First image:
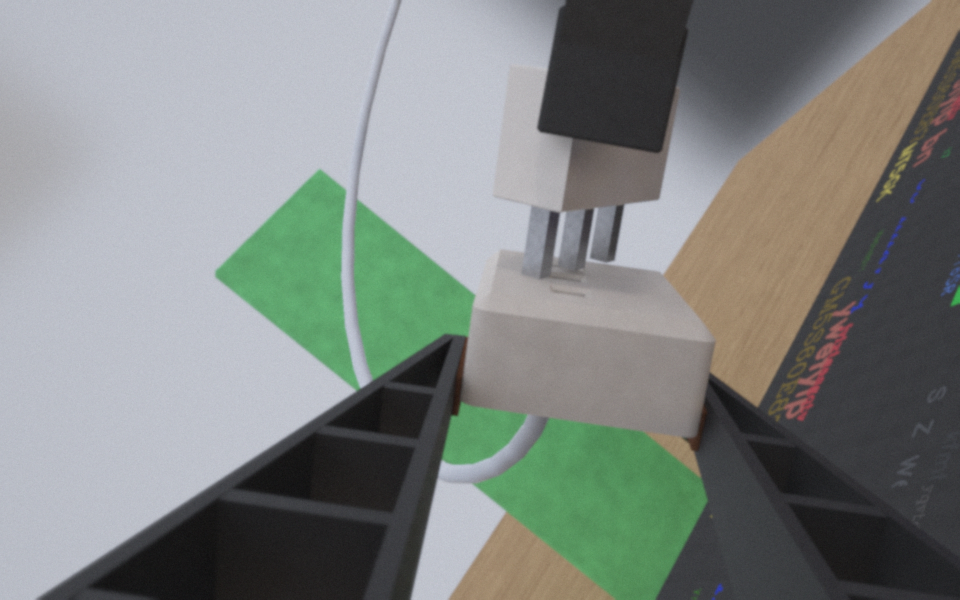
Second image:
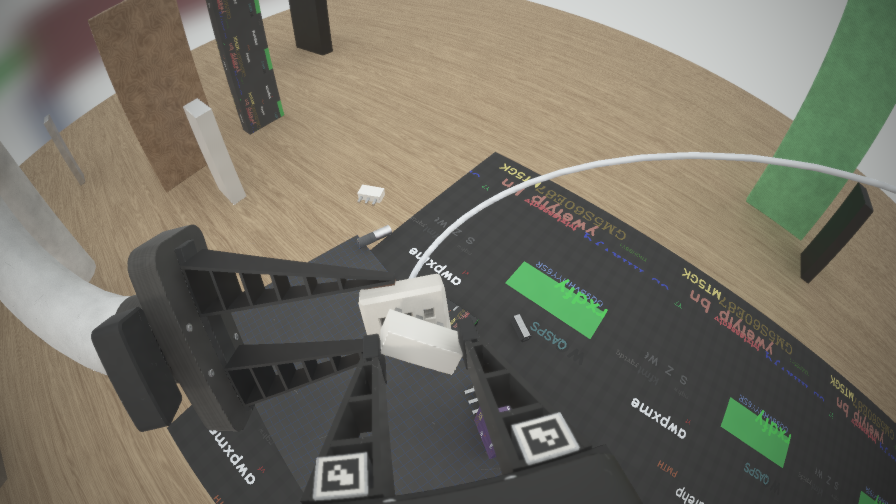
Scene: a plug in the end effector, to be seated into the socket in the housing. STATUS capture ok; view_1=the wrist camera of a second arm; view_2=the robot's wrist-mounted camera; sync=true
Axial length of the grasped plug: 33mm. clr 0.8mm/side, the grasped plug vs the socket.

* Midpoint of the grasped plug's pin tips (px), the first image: (571, 267)
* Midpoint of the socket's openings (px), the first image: (567, 276)
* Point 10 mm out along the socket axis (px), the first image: (576, 219)
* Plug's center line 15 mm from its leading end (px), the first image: (584, 184)
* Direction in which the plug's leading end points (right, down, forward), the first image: [-0.13, 0.95, 0.27]
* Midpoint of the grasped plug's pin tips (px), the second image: (418, 318)
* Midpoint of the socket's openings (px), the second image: (407, 318)
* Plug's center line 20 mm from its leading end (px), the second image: (420, 338)
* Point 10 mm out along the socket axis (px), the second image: (408, 327)
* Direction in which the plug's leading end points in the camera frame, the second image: [-0.11, -0.35, 0.93]
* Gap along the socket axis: 0.8 mm
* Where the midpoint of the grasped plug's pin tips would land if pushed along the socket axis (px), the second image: (418, 317)
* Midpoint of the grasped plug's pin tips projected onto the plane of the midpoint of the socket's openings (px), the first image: (570, 271)
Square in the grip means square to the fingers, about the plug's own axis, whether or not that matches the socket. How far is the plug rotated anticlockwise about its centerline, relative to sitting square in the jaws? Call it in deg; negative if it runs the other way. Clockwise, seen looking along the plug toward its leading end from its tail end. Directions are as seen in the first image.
-31
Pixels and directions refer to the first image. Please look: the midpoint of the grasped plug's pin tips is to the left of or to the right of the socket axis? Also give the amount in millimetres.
0.3 mm right
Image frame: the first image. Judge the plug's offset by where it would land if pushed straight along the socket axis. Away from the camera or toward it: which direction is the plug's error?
Away from the camera.
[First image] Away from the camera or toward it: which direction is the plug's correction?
Toward the camera.
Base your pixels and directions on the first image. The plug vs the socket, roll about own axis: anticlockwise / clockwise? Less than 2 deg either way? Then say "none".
Clockwise
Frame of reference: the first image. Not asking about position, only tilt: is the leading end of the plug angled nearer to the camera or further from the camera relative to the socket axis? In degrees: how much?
3 deg further
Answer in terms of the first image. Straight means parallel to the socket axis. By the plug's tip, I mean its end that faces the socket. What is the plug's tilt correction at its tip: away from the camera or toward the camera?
The tip needs 3° toward the camera.
